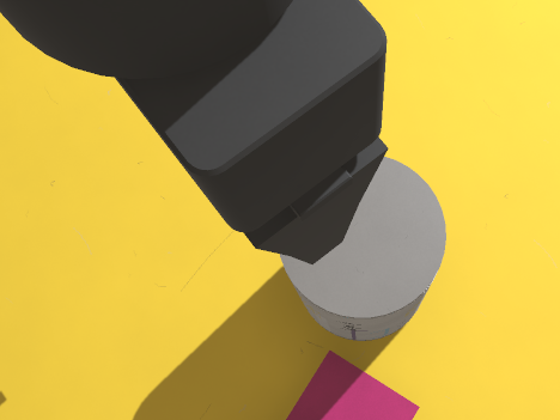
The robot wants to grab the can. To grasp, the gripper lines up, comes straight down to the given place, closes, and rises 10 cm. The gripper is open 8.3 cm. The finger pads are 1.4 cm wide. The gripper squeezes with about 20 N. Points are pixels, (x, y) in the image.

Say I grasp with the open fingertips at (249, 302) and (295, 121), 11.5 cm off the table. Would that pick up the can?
No
